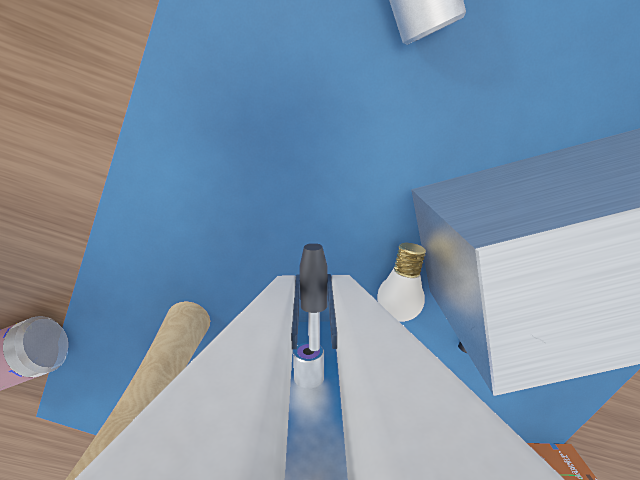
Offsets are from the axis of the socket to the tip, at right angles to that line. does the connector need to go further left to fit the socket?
yes
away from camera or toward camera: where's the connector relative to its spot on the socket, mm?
toward camera, 3.4 mm
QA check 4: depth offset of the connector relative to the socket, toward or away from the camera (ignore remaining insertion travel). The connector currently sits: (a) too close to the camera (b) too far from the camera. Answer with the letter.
a
